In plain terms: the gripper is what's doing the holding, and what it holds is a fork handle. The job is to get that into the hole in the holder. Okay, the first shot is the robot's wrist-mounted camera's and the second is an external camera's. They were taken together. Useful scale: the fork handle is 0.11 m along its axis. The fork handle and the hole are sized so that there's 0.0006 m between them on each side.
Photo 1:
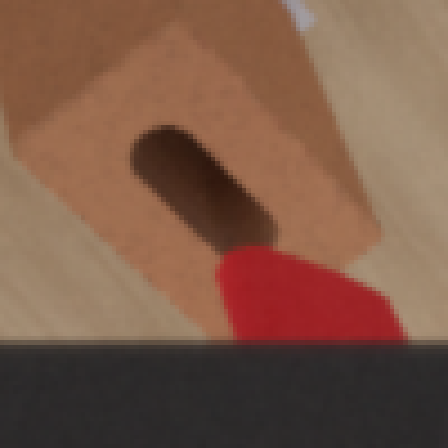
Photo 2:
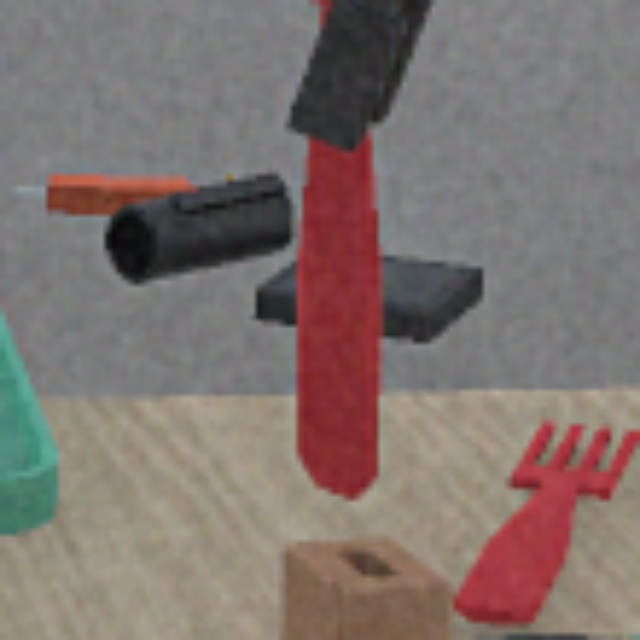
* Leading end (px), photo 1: (297, 274)
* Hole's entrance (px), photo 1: (206, 197)
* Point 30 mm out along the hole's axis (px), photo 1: (280, 427)
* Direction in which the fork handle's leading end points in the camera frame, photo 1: [-0.32, -0.49, 0.81]
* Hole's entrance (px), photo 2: (367, 563)
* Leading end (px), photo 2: (337, 489)
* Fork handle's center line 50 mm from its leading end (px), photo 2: (340, 162)
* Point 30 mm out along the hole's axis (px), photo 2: (375, 360)
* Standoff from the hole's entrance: 10 mm
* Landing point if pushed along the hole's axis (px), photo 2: (335, 557)
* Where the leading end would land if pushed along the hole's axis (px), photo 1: (272, 203)
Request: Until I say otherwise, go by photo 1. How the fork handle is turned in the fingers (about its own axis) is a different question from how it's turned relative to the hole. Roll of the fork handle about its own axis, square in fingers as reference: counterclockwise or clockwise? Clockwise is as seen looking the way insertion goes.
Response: Clockwise
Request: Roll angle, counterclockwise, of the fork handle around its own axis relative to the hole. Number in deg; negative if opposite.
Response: 27.5
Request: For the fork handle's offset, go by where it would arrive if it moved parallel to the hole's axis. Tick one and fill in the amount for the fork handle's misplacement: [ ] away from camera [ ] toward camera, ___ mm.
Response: Away from camera, 2 mm
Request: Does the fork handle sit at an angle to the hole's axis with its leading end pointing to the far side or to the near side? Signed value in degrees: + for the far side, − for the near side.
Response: 10.5
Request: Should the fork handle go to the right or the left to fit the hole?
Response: It should go to the left.
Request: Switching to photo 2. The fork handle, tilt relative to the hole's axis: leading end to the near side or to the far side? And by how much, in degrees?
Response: Far side, 10.4 deg
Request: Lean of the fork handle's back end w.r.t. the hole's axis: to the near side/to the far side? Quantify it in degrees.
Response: Near side, 10.4 deg
